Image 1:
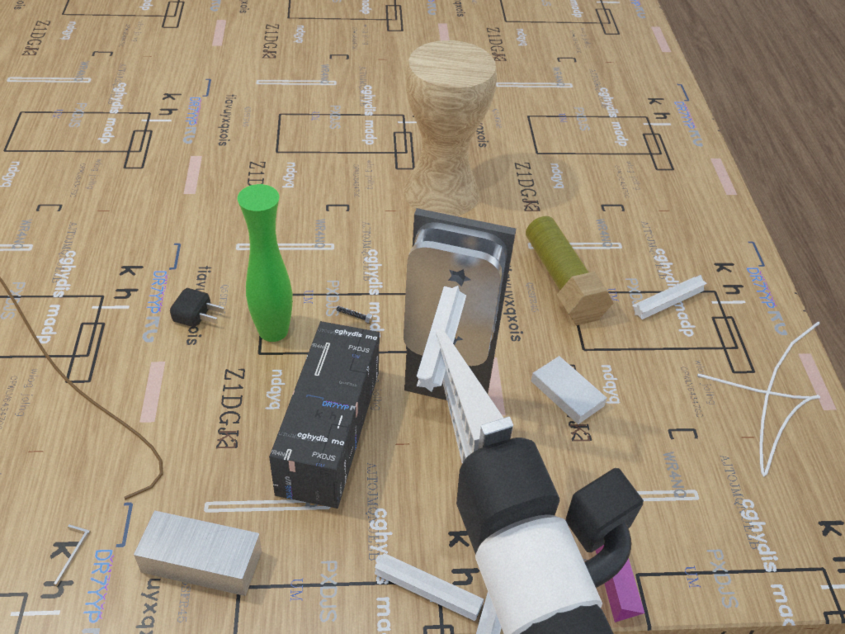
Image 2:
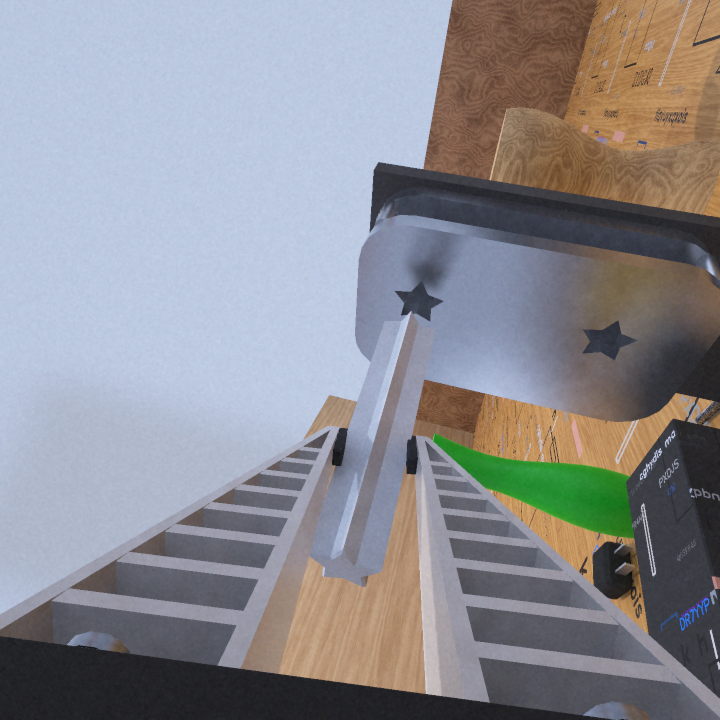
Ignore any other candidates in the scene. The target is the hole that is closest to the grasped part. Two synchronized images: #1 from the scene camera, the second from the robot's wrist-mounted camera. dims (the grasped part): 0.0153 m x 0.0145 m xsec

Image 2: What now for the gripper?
Twist the grasped part 2° clockwise, as seen from its tail end. Then guide it straight in.
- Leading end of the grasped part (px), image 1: (454, 292)
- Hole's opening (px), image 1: (458, 277)
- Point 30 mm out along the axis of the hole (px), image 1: (448, 309)
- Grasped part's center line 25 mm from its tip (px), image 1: (445, 321)
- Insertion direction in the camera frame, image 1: [0.25, -0.71, 0.66]
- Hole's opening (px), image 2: (418, 302)
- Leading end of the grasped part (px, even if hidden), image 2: (409, 330)
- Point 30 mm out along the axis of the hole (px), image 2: (398, 366)
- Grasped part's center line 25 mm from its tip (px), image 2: (393, 389)
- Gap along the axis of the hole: 14.5 mm
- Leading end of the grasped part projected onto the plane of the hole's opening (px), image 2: (418, 301)
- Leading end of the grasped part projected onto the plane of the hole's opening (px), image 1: (459, 277)
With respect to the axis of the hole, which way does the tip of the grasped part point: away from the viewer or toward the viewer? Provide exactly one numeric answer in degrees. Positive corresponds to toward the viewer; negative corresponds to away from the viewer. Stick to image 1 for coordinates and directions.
1
